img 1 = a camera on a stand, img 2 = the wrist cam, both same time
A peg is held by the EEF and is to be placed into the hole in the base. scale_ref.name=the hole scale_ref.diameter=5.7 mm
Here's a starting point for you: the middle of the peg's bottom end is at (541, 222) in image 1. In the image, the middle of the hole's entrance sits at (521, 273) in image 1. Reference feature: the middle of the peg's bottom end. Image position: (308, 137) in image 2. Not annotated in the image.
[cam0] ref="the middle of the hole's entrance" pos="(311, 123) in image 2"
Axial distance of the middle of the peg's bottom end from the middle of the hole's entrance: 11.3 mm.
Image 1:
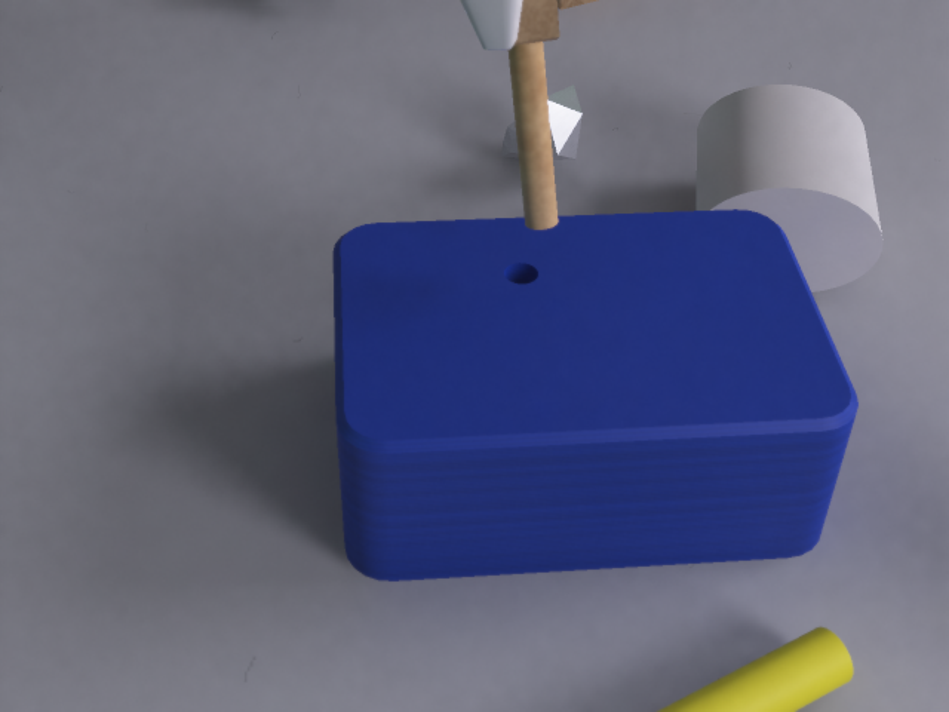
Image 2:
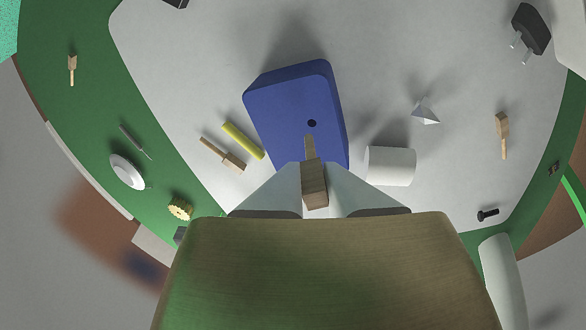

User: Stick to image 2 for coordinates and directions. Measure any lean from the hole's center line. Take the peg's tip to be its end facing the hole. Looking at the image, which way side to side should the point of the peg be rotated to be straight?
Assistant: Right

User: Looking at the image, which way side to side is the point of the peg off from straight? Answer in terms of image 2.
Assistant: Left

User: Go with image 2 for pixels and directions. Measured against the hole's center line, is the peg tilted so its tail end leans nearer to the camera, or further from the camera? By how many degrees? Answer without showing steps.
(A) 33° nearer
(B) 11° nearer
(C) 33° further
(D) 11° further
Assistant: B

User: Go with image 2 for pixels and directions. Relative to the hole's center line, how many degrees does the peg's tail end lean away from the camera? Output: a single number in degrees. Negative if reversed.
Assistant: -11

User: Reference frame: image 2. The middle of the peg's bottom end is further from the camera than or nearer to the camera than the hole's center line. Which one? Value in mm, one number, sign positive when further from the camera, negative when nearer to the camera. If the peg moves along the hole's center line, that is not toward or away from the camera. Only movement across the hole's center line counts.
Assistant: +3.0

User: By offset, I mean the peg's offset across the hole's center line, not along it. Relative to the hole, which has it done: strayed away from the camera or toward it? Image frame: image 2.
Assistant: away

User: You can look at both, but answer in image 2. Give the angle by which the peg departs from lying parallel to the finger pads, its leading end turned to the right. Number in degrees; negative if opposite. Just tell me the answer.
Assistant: 0
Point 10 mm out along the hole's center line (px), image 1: (523, 224)
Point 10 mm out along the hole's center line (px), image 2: (309, 132)
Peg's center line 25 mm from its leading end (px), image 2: (311, 160)
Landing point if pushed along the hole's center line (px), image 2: (310, 127)
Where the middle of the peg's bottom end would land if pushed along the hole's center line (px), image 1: (538, 278)

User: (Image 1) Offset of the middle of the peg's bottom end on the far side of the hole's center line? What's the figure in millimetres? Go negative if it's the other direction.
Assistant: -1.0

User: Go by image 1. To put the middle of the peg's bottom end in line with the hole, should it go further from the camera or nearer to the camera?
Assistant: Further
